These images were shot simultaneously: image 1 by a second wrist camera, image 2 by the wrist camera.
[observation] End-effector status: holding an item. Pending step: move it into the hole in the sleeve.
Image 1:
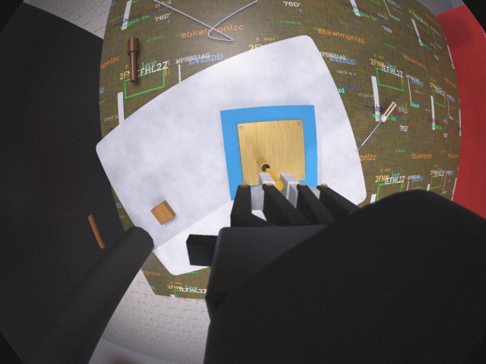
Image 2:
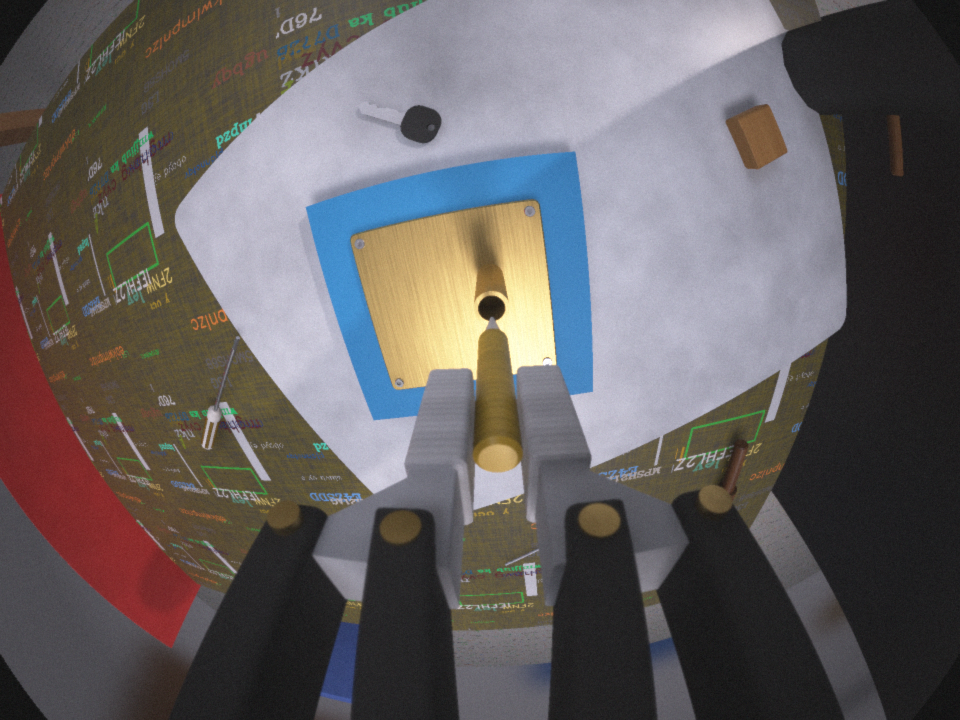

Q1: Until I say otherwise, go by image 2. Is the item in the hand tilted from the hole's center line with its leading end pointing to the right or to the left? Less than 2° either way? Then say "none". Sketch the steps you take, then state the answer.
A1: Leading end at (492, 318)
50 mm back along its center line: (495, 403)
If it were straight, that would be at (495, 403)
The difference has a component of 0.2 px to the right
At about 4.81 px/mm, that's 0.2 / 4.81 = 0.0 mm
Its tail end leans asin(0.0 / 50) = 0° that way
Answer: none
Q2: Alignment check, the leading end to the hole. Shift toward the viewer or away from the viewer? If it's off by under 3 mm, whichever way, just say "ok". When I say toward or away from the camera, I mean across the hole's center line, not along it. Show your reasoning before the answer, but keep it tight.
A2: Image 2: leading end at (492, 318), hole at (491, 308)
Image 1: leading end at (266, 168), hole at (265, 168)
Let g be the gap along the axis, d the offset away from image 2's camera, and s the offset to the right in image 2
s ≈ 0.0 mm
In image 2 it looks 3.5 mm out along the axis: 0.32 g + 0.95 d = 3.5
In image 1 it looks 0.9 mm out along the axis: 0.24 g - 0.8 d - 0.55 s = 0.9
Solving: g = 7.6 mm, d = 1.1 mm
Answer: ok
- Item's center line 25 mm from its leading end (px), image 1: (270, 173)
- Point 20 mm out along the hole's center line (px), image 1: (268, 172)
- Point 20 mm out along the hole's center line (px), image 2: (492, 329)
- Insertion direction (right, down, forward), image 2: [0.02, -0.46, 0.89]
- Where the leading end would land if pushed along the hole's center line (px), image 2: (491, 311)
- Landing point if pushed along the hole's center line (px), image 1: (265, 167)
